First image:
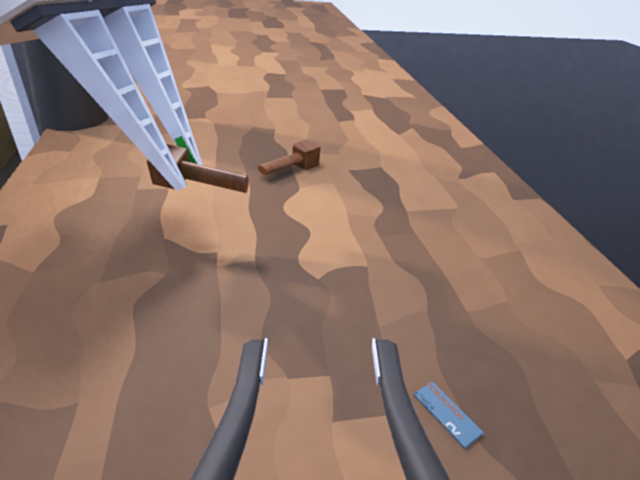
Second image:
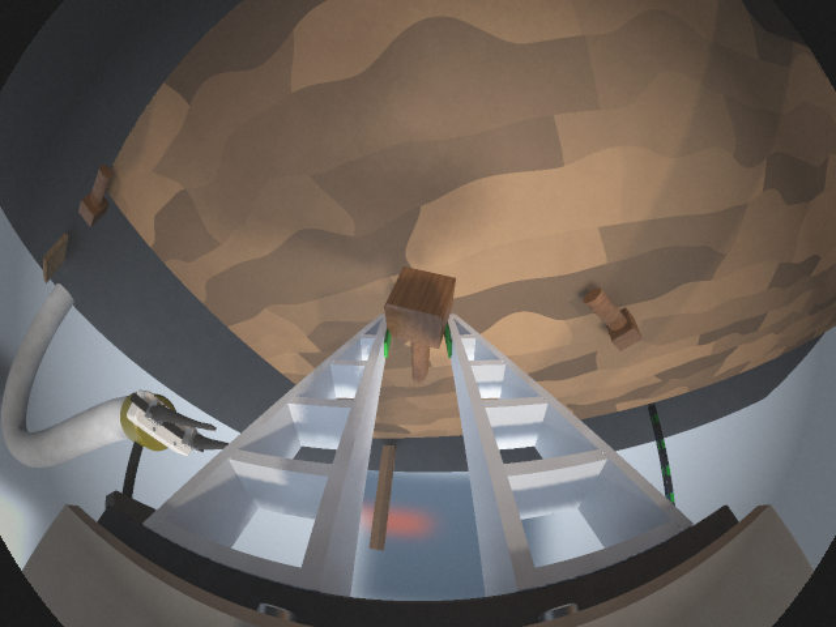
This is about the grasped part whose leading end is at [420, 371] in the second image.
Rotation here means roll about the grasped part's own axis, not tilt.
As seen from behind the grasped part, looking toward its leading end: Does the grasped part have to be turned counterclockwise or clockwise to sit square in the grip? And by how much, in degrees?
Counterclockwise, 17°
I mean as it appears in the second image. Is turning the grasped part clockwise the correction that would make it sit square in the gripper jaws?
No
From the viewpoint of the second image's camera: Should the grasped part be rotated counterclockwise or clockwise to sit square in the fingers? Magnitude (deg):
Counterclockwise, 17°
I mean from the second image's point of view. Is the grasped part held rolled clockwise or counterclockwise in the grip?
Clockwise
